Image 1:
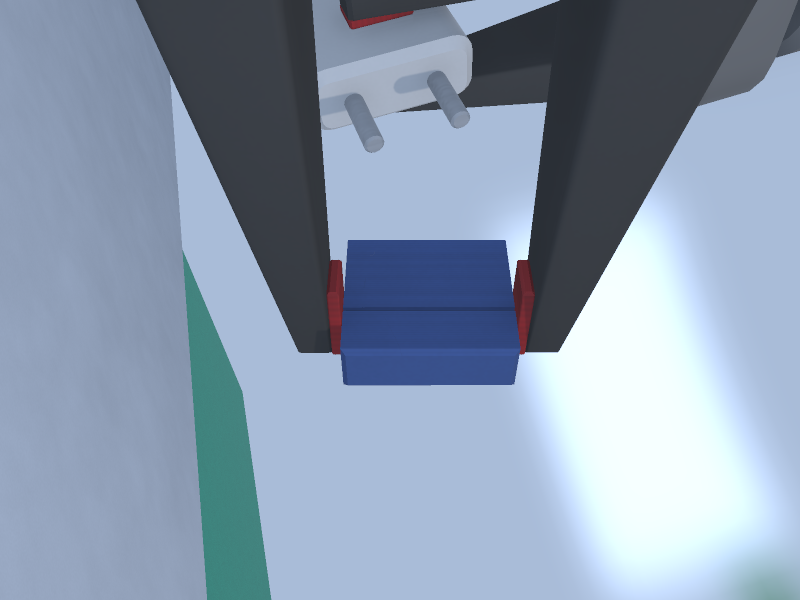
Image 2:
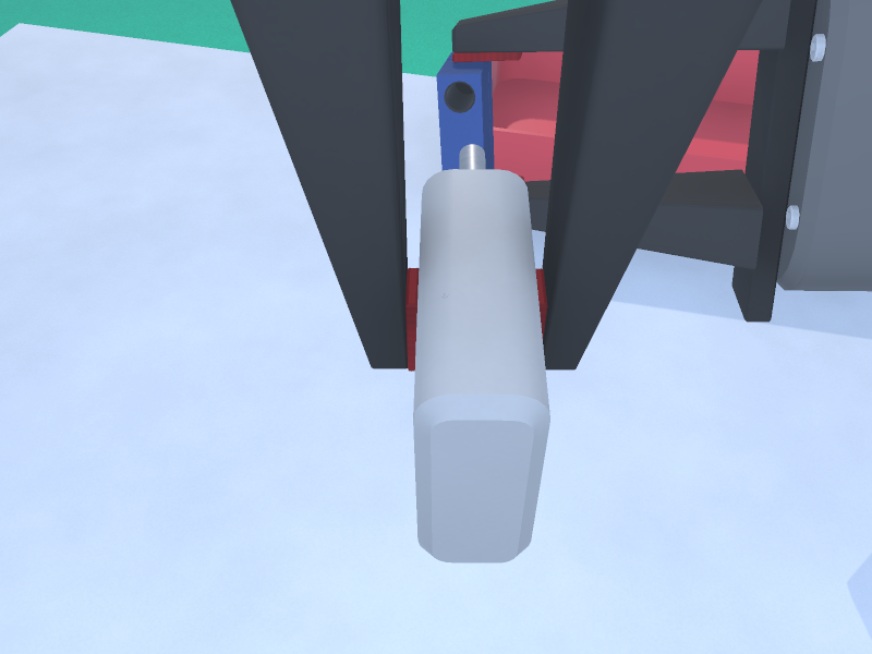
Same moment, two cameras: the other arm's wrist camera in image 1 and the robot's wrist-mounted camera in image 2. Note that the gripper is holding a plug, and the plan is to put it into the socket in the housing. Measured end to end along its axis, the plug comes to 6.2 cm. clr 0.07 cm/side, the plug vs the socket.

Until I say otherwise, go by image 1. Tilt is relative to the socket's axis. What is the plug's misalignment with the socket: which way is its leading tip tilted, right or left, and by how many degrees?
Right, 19 degrees

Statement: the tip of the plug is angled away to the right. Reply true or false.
true

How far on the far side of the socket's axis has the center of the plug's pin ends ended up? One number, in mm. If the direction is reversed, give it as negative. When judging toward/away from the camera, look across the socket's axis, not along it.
-5

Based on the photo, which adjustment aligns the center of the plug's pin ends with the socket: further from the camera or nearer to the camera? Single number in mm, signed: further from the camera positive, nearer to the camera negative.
5

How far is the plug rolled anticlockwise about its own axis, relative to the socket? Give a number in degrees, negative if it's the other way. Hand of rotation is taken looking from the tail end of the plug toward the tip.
-5

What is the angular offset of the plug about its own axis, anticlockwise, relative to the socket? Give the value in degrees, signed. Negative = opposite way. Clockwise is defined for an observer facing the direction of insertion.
-5

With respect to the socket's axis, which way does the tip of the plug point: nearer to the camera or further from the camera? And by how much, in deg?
further, 7 degrees

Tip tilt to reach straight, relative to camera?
7° toward the camera.
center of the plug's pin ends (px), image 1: (418, 133)
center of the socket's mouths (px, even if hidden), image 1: (426, 258)
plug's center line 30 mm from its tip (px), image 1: (374, 51)
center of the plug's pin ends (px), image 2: (470, 197)
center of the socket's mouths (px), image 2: (461, 142)
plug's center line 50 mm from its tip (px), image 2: (476, 425)
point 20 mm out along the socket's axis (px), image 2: (450, 171)
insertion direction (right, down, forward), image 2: [0.14, -0.48, 0.87]
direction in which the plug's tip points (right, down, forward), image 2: [0.01, -0.73, 0.68]
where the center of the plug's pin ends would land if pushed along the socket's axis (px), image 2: (486, 146)
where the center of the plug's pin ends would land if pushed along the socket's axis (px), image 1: (421, 237)

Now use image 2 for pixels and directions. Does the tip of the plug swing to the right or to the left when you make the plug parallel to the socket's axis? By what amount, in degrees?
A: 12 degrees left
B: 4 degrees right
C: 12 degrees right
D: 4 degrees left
C

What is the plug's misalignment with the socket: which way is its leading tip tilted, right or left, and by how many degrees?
Left, 12 degrees
